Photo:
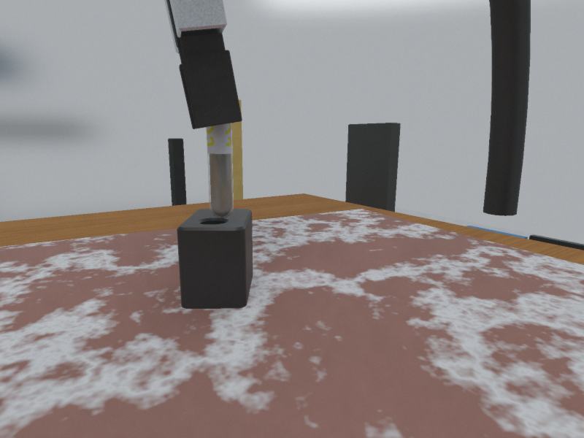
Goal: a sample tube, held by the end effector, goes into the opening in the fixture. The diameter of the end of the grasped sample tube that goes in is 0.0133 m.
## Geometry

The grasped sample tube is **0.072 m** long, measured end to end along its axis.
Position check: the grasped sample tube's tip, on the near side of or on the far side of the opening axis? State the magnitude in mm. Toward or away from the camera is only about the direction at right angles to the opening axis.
Can't tell exactly from this view: probably between 14.0 mm to the near side and 2.0 mm to the near side. A closer look or another angle would help.
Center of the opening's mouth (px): (212, 221)
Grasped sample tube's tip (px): (221, 217)
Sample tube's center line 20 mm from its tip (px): (220, 182)
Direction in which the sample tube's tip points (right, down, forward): [-0.01, 0.98, 0.21]
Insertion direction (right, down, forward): [-0.01, 0.98, 0.21]
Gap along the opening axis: 3.4 mm
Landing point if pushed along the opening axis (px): (222, 223)
